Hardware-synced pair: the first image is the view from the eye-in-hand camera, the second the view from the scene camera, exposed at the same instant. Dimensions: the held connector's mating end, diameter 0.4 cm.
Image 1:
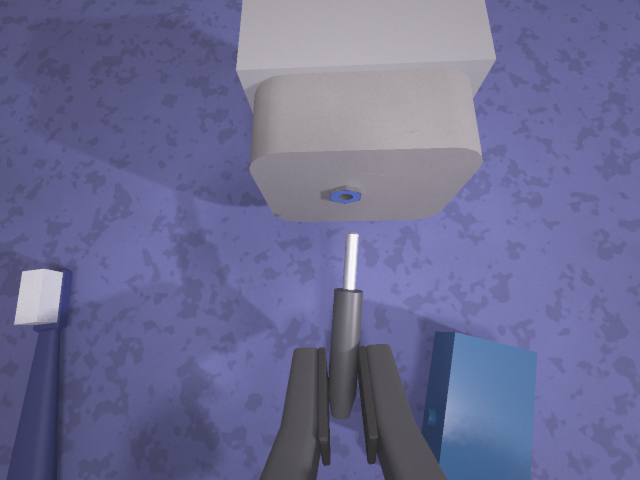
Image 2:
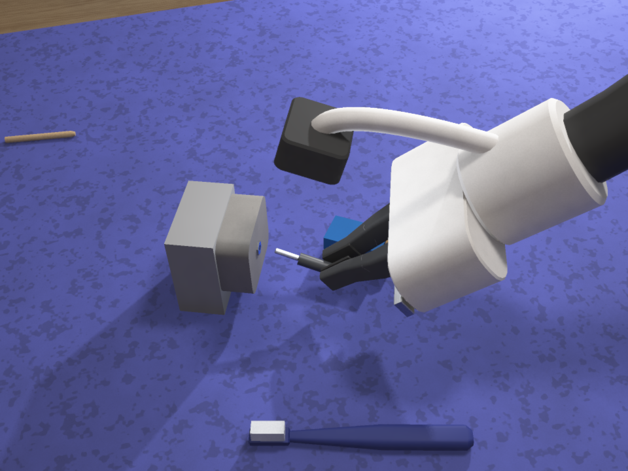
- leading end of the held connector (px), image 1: (352, 232)
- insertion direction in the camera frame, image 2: [-0.99, -0.08, 0.12]
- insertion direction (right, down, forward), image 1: [0.00, -0.96, 0.28]
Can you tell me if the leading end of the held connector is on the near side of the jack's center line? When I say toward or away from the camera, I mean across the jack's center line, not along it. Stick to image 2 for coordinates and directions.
no
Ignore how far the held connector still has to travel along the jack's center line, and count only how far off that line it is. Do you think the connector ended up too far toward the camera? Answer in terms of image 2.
No
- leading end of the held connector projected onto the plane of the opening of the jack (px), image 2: (260, 249)
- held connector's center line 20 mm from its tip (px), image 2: (301, 259)
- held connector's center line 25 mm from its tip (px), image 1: (347, 312)
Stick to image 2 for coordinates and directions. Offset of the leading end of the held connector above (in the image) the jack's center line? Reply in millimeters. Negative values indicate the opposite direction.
-0.9
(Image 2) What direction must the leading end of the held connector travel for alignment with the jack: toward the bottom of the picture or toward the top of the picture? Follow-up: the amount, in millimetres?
0.9 mm up
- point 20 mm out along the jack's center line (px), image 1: (346, 260)
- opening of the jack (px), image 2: (259, 247)
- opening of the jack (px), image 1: (345, 197)
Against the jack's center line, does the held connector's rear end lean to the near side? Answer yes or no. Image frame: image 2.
no
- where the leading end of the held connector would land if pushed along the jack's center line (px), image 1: (351, 201)
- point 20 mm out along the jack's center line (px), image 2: (287, 250)
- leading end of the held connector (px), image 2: (275, 250)
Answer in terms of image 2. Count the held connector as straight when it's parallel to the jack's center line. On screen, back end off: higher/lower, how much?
Lower, 14°
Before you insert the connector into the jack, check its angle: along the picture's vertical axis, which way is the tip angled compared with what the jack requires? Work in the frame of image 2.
Up
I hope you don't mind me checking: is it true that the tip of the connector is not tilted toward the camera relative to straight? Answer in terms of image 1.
No
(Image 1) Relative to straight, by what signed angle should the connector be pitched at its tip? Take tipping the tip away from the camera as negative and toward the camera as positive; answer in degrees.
-15°
